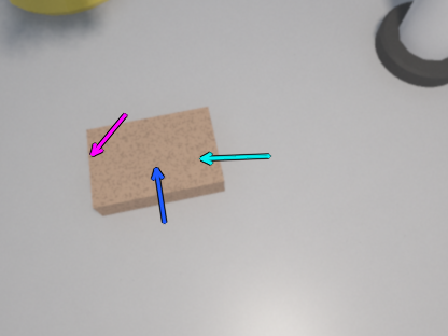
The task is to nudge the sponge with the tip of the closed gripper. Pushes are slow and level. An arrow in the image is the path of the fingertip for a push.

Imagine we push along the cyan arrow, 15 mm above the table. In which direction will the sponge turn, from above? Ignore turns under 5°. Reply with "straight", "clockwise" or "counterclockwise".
straight
